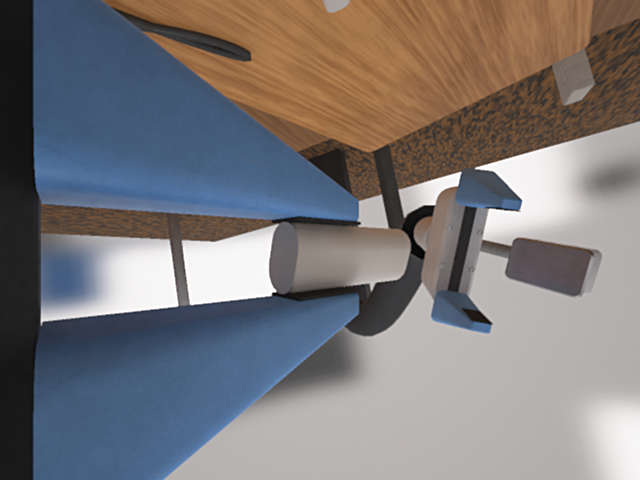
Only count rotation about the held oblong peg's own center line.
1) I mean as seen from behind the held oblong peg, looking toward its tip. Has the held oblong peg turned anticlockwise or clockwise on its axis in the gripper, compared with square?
Clockwise
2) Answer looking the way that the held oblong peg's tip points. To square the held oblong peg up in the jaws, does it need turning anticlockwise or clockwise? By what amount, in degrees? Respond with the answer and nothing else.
Anticlockwise, 16.2°
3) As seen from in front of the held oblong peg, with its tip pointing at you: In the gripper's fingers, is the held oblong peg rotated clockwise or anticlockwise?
Anticlockwise
